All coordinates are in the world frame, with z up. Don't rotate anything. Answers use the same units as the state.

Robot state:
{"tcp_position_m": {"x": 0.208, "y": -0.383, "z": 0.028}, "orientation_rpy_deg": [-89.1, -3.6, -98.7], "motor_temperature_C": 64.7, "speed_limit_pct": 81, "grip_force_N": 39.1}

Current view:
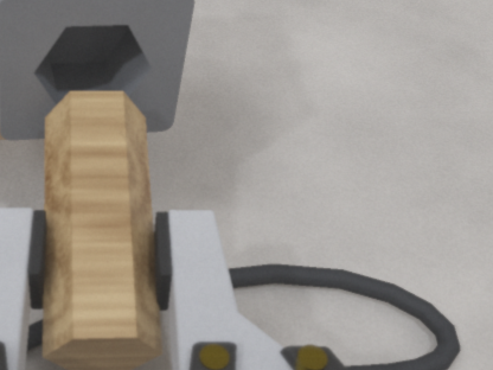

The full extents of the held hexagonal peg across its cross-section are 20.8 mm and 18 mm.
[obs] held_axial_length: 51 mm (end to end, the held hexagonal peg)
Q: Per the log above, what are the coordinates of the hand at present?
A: {"x": 0.208, "y": -0.383, "z": 0.028}
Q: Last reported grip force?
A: 39.1 N
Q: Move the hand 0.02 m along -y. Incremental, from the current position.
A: {"x": 0.000, "y": -0.020, "z": 0.000}
